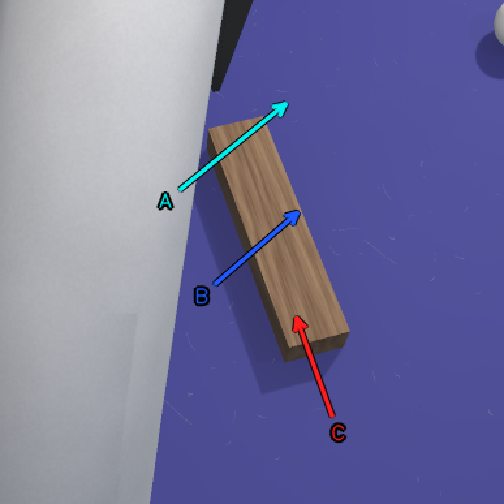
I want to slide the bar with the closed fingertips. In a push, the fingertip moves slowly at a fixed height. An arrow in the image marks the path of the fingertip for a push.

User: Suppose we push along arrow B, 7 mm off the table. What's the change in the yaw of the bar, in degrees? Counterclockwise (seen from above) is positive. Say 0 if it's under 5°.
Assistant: 0
